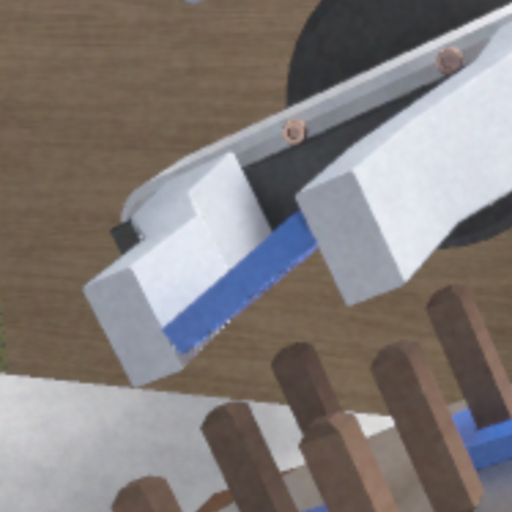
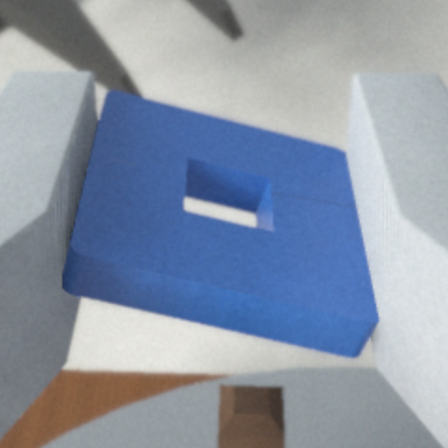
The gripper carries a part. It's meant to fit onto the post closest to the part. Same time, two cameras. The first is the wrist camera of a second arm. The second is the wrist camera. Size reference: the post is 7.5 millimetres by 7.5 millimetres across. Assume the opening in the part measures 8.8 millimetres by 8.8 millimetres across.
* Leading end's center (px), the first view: [279, 277]
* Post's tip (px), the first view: [322, 419]
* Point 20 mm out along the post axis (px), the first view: [268, 302]
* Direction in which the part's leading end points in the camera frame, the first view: [0.63, 0.77, 0.03]
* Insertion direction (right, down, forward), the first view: [0.42, 0.89, 0.17]
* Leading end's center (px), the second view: [214, 230]
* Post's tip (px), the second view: [251, 400]
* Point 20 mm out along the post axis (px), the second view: [256, 266]
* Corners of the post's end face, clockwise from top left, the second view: [234, 386], [269, 387], [270, 414], [233, 413]
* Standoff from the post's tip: 23.1 mm
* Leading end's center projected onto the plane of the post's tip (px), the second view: [214, 387]
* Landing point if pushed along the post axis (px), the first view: [342, 415]
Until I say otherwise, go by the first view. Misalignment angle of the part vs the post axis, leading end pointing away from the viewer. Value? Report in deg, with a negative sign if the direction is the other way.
-7
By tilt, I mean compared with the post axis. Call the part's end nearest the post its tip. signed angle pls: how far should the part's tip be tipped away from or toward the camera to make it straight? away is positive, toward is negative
+7°
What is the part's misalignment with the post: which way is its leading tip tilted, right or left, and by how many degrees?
Right, 15 degrees
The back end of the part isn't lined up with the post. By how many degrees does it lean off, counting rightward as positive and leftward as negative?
-15°
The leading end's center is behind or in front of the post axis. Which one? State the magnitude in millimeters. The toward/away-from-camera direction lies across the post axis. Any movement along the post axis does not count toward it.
In front, 3.4 mm
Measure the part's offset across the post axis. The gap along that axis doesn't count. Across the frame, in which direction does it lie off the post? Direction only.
right
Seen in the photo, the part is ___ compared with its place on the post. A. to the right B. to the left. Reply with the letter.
A
